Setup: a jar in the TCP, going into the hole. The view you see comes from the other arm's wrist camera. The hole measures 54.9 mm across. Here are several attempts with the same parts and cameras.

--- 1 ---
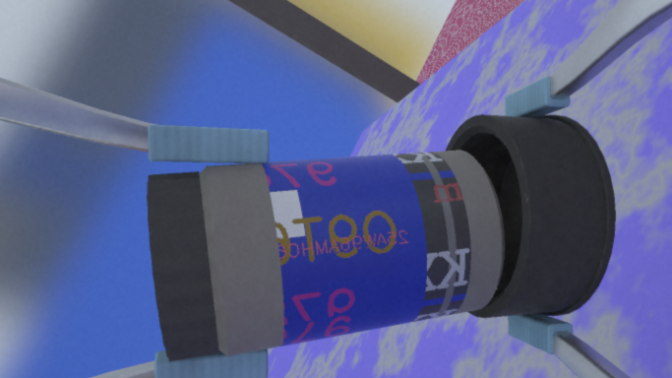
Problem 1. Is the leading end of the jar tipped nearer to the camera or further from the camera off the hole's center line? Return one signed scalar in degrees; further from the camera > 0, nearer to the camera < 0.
-1
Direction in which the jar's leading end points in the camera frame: [0.92, -0.10, 0.38]

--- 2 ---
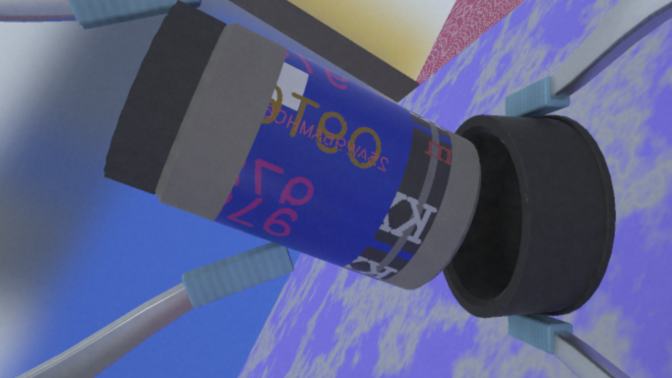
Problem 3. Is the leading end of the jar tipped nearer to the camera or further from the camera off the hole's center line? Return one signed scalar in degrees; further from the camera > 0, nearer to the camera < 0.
2
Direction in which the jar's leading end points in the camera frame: [0.84, 0.36, 0.41]

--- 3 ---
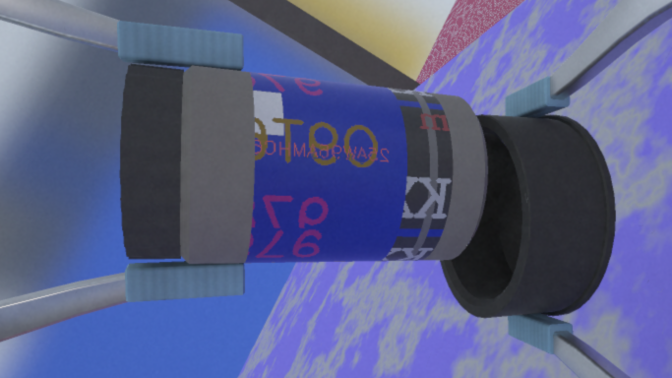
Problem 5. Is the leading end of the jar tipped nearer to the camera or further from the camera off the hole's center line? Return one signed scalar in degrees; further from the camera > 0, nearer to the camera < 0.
0
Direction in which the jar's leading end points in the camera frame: [0.92, 0.02, 0.40]

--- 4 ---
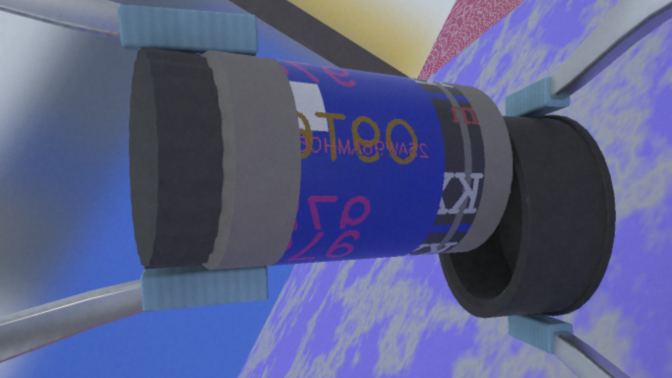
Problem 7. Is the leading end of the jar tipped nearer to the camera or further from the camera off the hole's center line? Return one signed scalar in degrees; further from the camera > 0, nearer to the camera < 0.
11
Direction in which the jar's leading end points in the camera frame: [0.83, -0.03, 0.56]

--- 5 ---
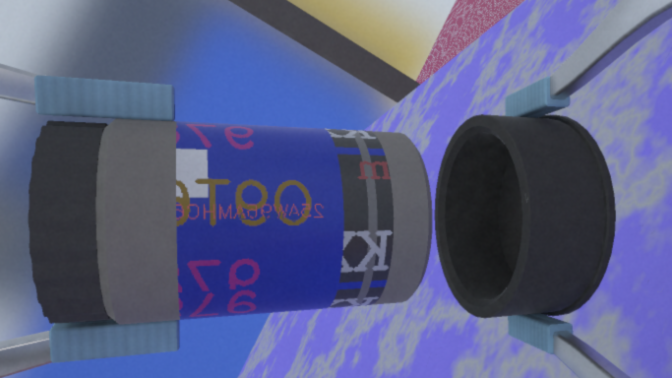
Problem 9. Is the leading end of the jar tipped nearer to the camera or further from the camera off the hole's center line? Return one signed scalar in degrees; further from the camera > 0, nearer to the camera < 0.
0
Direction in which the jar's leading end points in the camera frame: [0.92, -0.01, 0.40]

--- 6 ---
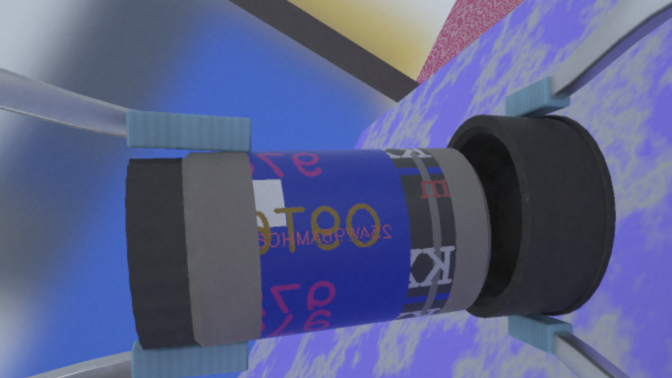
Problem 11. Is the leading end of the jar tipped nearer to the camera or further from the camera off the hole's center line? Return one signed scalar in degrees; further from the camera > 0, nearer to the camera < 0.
-1
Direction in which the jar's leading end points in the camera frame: [0.92, -0.06, 0.38]
